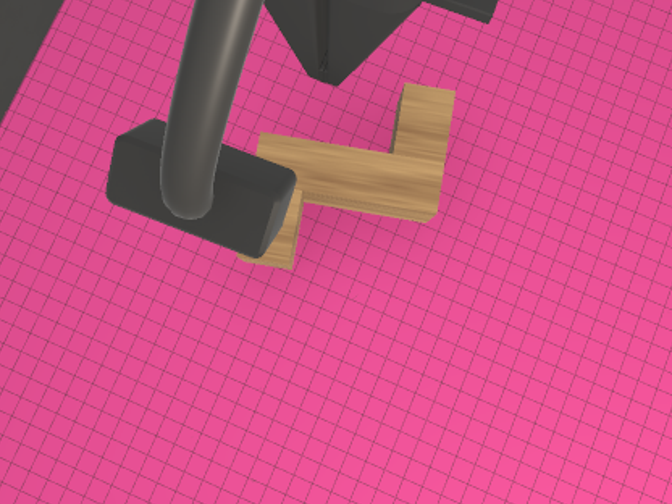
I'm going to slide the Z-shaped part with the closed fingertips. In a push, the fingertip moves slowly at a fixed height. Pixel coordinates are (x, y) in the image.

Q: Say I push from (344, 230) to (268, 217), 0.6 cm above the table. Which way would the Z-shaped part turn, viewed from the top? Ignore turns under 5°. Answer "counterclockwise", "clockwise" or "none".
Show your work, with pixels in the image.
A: In the image, it goes mostly left.
The center of mass is at (346, 179).
The push's line passes below the center of mass.
Pushing left, below the center of mass, turns it clockwise.
Answer: clockwise
